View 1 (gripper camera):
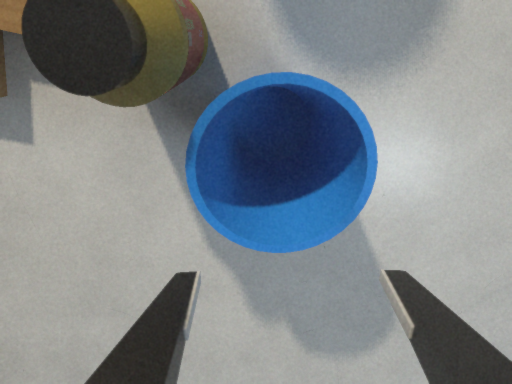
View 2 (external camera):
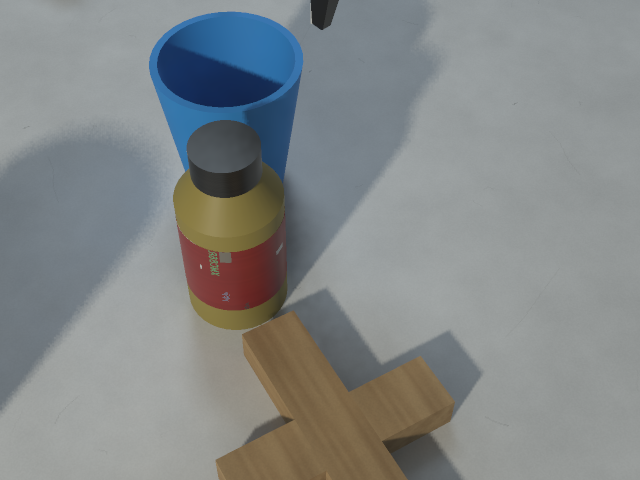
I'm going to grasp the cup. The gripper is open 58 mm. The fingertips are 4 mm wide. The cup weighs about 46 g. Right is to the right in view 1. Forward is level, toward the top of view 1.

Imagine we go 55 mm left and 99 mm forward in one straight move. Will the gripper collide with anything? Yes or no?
No
